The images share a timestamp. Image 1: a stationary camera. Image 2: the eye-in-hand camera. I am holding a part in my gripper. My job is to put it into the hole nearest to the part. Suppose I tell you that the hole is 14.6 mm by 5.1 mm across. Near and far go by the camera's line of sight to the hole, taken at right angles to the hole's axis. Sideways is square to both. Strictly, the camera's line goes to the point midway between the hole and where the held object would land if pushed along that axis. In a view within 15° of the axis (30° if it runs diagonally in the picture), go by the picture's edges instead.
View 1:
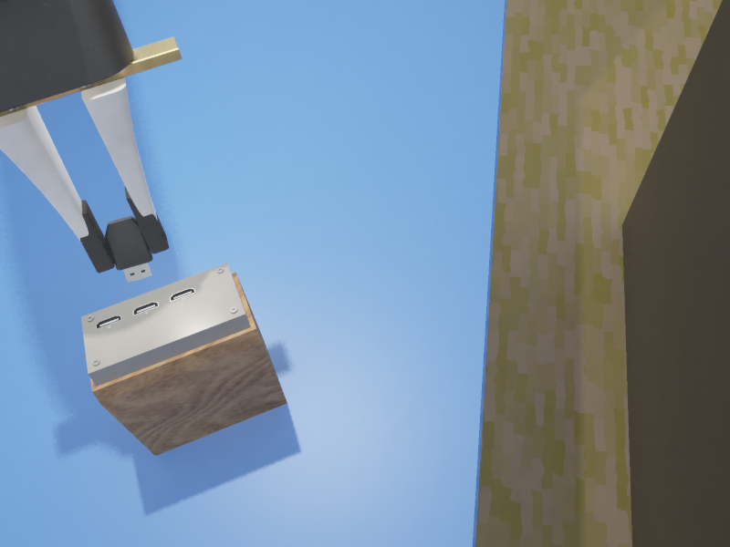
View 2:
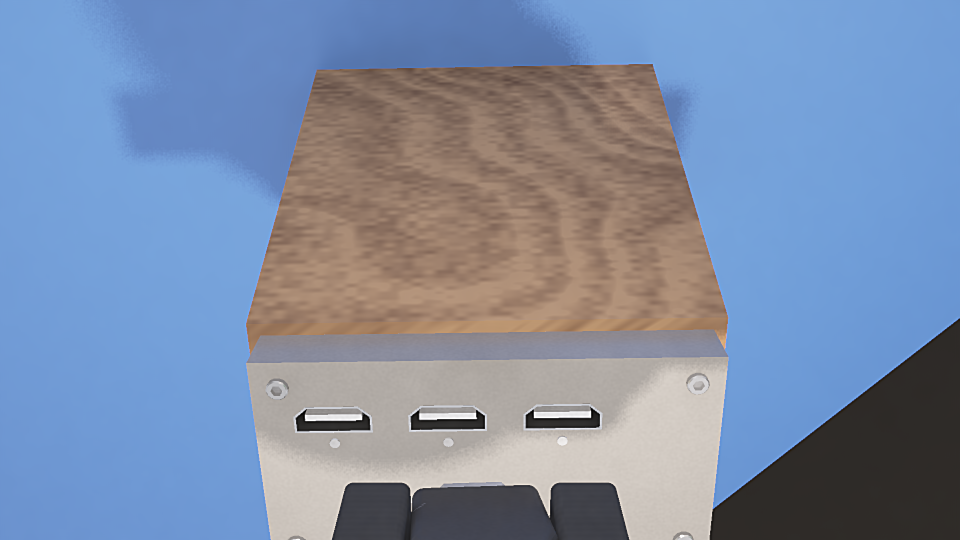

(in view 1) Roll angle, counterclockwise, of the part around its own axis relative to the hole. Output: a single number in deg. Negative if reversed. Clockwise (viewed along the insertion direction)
-1
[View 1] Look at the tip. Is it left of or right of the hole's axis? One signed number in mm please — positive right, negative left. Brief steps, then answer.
Tip at (140, 278), hole at (145, 307)
Gap along the axis ≈ 22.8 mm
Pushed straight in, it lands at (154, 305)
Its miss has a component of 8.7 px right
Scale that way ≈ 1.75 px/mm
Offset = 8.7 / 1.75 = 5.0 mm
Answer: 5.0
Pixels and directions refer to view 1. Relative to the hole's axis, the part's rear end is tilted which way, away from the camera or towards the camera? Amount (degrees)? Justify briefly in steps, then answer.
If it were straight, the part would be seen about 52° from end-on
It's seen about 72° from end-on
Its rear end leans 72 - 52 = 20° away from the camera, so its tip points towards the camera
Answer: Away, 20 deg
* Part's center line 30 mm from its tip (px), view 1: (123, 229)
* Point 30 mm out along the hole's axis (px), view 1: (126, 271)
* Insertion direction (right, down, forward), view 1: [0.17, 0.71, 0.68]
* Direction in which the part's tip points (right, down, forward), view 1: [0.21, 0.90, 0.38]
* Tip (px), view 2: (472, 495)
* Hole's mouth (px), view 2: (447, 418)
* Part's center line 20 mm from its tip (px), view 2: (480, 536)
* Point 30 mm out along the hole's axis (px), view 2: (440, 518)
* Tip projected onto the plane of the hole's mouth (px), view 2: (474, 422)
